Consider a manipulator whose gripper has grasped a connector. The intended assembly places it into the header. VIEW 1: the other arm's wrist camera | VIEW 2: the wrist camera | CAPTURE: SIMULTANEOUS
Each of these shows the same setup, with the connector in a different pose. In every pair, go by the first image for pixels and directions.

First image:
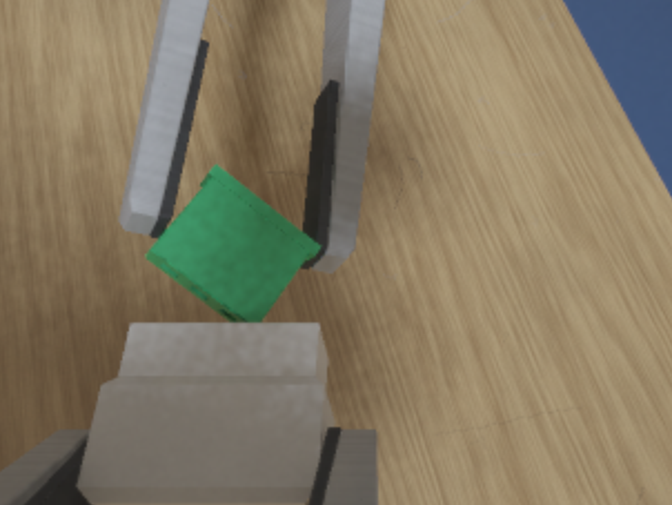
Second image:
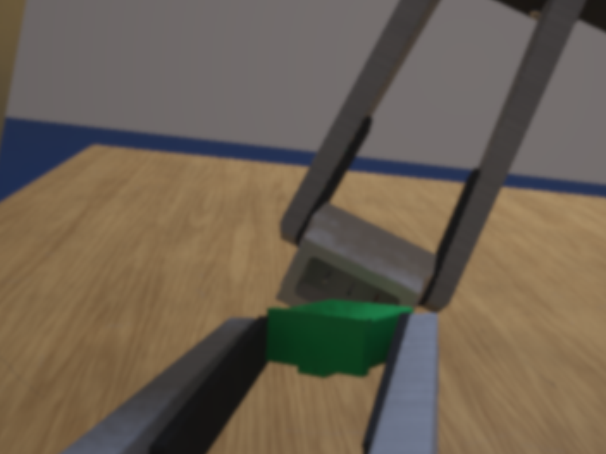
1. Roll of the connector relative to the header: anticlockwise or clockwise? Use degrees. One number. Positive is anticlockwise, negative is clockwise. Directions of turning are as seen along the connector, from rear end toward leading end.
29

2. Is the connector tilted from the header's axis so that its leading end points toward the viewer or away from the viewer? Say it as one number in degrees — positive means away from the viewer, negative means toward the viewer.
10

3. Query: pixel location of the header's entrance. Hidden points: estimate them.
x=234, y=339

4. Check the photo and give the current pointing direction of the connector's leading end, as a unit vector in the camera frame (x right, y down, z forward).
[-0.50, 0.70, -0.51]

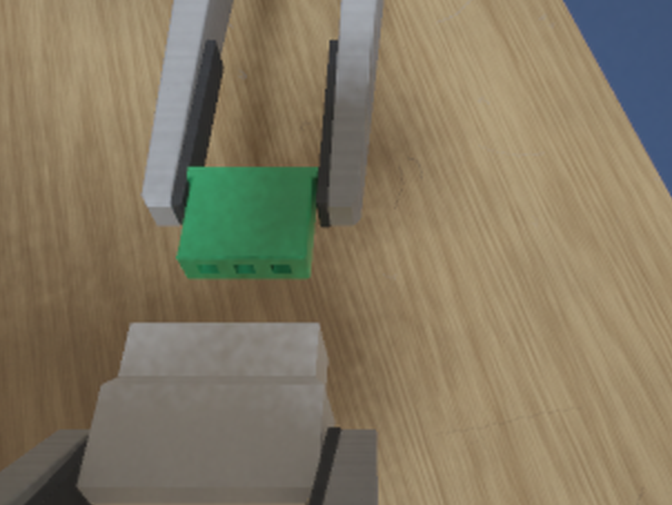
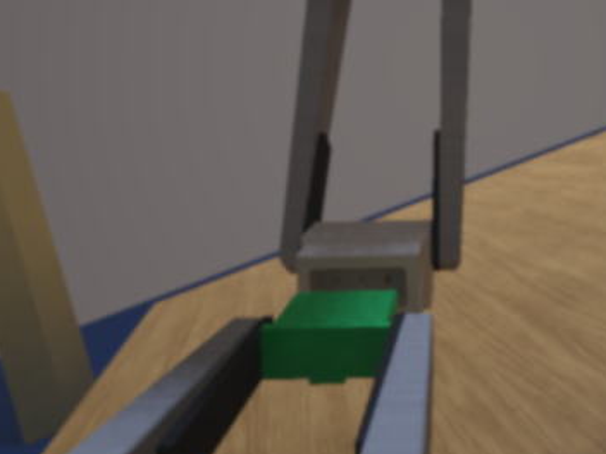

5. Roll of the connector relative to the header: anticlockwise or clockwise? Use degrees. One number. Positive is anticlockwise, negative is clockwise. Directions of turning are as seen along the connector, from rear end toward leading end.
0

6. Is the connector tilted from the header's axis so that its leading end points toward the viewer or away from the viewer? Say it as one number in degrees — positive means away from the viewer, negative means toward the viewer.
0

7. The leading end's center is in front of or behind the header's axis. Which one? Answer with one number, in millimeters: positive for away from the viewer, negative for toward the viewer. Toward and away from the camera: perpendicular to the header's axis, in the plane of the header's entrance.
0.0

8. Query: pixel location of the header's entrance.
x=234, y=339

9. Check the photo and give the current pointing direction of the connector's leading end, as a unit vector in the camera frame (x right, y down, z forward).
[0.00, 0.80, -0.61]

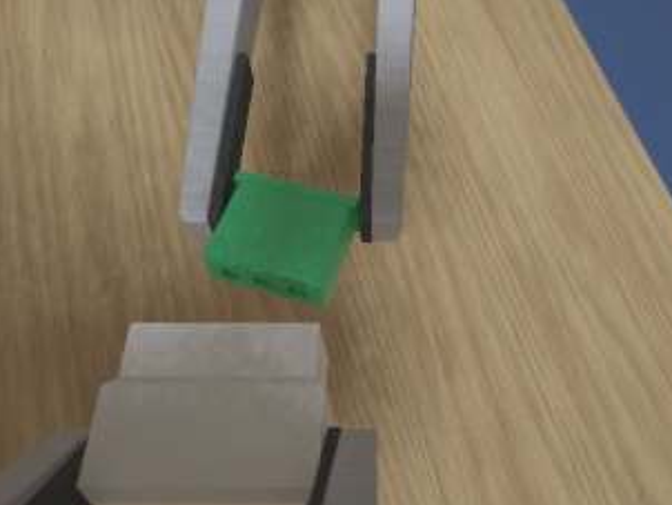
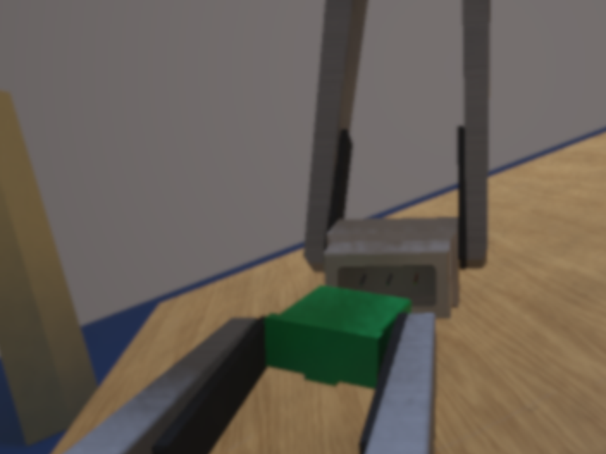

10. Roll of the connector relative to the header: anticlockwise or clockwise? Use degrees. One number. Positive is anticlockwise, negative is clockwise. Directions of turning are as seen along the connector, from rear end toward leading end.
-3

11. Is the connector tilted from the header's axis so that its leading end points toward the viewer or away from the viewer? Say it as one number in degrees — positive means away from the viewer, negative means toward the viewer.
4

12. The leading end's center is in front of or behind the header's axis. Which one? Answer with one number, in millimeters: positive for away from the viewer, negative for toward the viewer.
0.5

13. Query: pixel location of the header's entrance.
x=234, y=339

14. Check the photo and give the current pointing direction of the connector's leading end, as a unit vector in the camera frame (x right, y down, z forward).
[-0.28, 0.76, -0.58]
